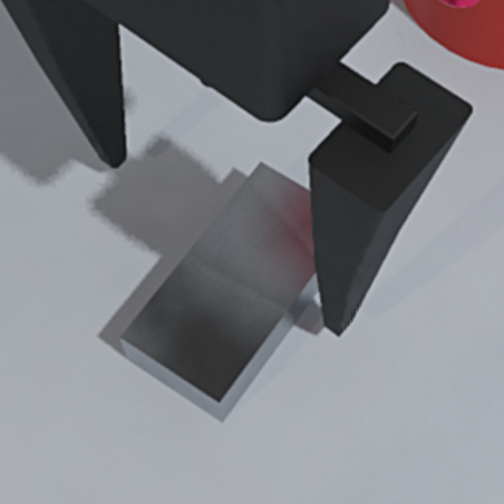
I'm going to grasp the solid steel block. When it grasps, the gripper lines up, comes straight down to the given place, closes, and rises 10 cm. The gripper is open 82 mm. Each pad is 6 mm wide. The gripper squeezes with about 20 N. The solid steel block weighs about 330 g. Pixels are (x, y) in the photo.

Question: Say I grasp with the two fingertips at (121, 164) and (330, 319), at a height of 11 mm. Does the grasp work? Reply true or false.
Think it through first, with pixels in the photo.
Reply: Way in: clear.
The fingers overlap it by 7 mm from their tips.
Width at the pads: 35 mm
Once gripped, the pads press on it about 10° from head-on.
Weight: about 330 g
Center of mass: (242, 288), 8 mm horizontally from the middle of where it's gripped
The pads can hold that.
Answer: true
